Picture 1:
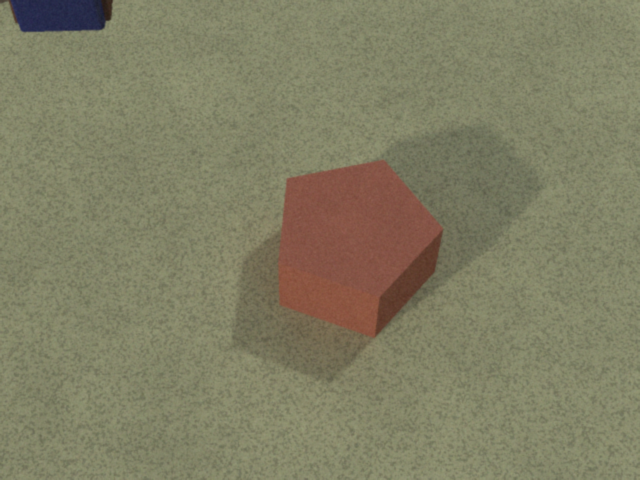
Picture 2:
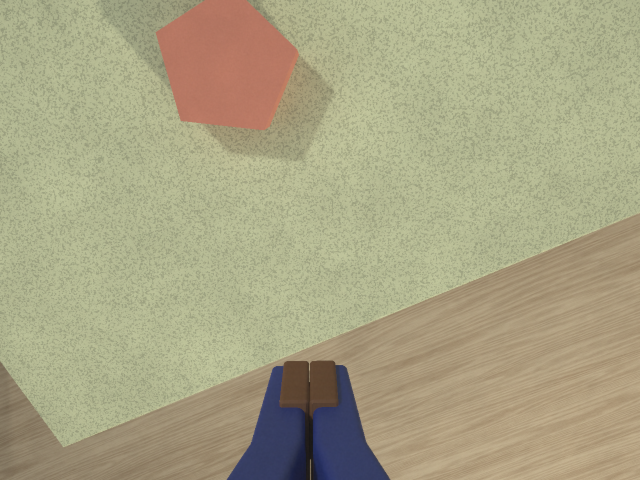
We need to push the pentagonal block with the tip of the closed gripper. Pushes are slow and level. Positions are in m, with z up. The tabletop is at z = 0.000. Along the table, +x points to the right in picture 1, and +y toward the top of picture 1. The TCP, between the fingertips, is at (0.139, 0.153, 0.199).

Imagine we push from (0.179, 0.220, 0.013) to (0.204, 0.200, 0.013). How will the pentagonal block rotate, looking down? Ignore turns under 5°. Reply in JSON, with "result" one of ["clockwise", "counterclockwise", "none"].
{"result": "counterclockwise"}
